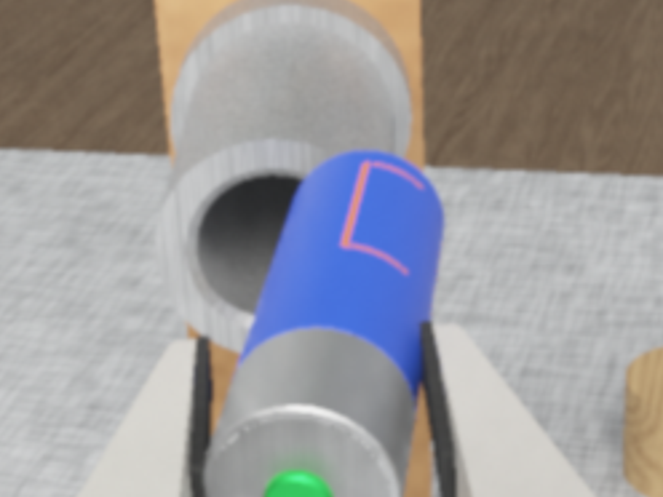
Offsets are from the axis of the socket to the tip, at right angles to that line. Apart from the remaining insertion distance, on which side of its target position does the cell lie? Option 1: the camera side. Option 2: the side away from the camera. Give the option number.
1

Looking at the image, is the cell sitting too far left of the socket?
No

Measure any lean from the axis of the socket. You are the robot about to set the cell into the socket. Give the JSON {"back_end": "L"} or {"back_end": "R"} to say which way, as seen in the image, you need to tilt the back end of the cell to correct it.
{"back_end": "R"}

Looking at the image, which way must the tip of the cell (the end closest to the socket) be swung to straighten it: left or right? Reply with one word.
left

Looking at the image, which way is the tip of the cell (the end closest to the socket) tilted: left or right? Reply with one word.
right
